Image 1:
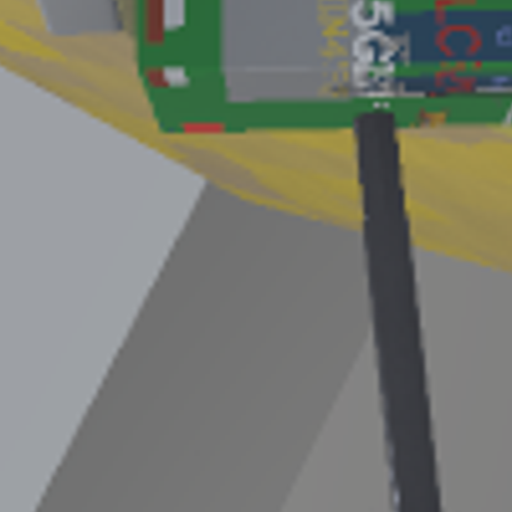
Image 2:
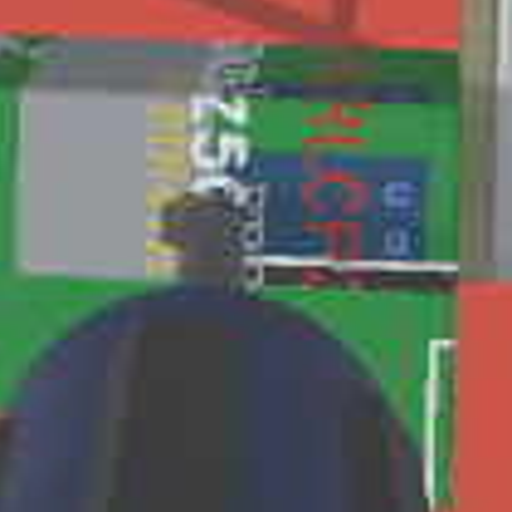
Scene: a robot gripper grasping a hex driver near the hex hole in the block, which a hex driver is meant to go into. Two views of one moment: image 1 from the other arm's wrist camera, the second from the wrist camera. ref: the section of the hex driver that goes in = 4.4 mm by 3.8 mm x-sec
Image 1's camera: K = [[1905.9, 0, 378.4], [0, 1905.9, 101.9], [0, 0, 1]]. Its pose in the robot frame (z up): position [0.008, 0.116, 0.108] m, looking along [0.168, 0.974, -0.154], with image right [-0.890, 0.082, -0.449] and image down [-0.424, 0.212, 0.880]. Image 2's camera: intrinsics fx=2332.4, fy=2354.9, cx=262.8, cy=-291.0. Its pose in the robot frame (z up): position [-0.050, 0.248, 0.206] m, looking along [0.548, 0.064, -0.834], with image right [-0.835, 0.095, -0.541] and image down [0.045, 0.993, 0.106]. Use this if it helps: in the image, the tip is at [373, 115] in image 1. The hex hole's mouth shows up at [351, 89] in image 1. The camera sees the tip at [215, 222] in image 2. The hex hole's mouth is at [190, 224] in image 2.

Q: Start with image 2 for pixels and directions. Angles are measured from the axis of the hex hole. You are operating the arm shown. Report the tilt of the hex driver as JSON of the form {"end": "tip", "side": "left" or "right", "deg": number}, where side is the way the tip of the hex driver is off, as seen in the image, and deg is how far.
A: {"end": "tip", "side": "left", "deg": 4}
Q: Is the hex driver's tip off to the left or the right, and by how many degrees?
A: The left, 4°
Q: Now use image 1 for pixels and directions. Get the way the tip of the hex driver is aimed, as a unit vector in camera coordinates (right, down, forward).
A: [-0.11, -0.97, 0.21]
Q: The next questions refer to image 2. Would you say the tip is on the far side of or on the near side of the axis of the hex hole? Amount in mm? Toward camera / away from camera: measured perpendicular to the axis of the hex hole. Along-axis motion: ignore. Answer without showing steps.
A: 1.6 mm to the near side
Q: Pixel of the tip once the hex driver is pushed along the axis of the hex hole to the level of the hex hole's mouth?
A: [219, 210]
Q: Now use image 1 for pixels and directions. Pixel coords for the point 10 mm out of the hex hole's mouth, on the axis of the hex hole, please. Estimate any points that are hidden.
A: [355, 193]
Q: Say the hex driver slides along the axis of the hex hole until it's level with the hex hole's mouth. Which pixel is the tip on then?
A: [372, 86]
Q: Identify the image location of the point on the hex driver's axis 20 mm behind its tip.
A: [397, 327]
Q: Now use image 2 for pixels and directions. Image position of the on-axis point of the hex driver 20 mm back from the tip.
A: [208, 324]
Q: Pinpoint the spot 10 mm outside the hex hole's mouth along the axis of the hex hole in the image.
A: [173, 270]
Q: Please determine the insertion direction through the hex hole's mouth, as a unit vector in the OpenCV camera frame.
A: [0.07, -0.07, 0.99]
